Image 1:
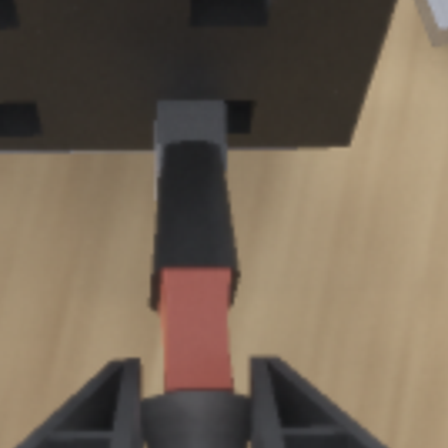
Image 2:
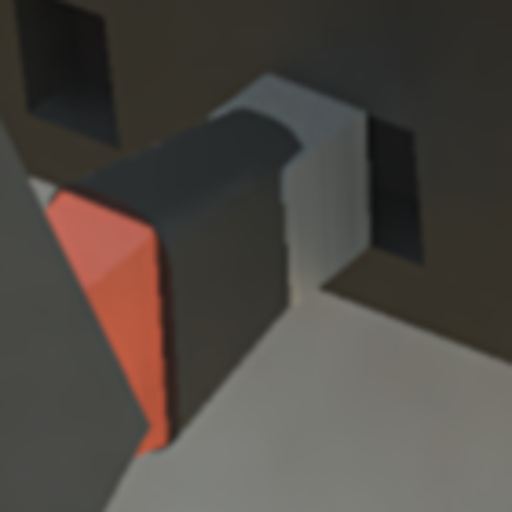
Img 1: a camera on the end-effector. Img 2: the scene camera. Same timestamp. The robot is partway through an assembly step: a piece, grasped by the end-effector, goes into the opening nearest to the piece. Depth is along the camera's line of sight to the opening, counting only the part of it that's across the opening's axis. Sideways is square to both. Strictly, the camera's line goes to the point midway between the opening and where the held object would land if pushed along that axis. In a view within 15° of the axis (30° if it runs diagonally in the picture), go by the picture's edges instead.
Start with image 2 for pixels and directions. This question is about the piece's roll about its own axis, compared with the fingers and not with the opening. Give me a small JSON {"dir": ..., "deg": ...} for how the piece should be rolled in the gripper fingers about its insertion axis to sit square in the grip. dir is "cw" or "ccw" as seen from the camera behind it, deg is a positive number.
{"dir": "ccw", "deg": 3}
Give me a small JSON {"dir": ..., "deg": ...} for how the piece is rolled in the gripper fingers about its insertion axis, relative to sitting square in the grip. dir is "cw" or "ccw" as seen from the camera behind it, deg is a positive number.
{"dir": "cw", "deg": 3}
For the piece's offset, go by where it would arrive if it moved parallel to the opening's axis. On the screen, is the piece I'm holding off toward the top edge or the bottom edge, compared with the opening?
top
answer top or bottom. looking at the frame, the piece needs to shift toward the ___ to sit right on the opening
bottom
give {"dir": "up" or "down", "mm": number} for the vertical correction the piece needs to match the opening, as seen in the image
{"dir": "down", "mm": 3}
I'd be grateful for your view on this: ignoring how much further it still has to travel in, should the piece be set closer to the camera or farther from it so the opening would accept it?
closer
